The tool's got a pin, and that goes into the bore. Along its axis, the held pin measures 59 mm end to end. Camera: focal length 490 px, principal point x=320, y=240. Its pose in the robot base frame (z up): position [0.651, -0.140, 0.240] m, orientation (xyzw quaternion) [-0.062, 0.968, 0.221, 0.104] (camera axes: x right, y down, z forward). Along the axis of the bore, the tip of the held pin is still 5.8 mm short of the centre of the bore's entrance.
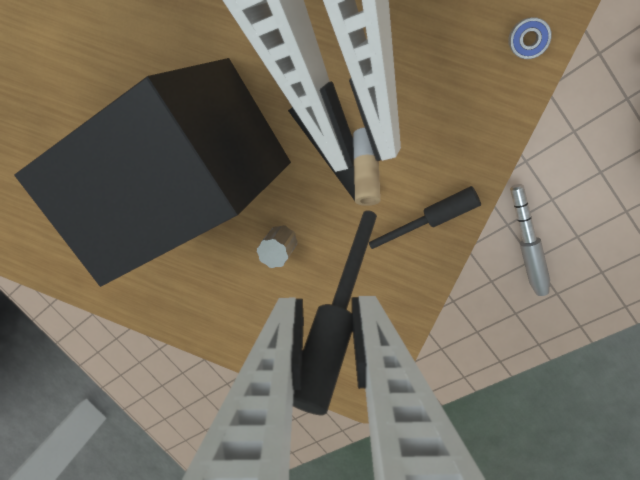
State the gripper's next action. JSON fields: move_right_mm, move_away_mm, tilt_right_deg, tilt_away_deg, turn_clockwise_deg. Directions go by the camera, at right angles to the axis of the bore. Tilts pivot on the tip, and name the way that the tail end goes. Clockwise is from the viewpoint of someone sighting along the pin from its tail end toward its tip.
{"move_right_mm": -0.5, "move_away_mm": 3.1, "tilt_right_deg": 17, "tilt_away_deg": 16, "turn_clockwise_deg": 0}
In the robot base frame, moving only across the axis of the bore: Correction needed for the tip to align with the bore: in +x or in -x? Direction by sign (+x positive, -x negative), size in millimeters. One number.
0.5
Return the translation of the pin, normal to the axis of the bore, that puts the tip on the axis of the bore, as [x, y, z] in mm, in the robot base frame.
[0.5, 2.2, -2.2]
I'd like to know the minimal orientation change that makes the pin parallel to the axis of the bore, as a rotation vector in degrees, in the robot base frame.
[-15, -14, 10]
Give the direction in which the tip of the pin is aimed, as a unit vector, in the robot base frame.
[-0.08, -0.53, -0.84]
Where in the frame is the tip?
x=369, y=214
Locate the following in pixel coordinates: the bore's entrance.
x=367, y=201
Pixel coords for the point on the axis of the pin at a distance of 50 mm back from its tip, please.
x=317, y=370
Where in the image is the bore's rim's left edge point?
x=360, y=201
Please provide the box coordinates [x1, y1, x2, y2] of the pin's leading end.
[363, 210, 376, 219]
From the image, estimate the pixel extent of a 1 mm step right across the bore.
3.2
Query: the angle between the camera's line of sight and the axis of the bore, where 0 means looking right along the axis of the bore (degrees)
68°
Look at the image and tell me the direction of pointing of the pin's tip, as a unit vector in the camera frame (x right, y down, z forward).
[0.31, -0.81, 0.49]
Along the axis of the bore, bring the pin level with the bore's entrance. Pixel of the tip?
x=369, y=197
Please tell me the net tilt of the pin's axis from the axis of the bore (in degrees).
23°
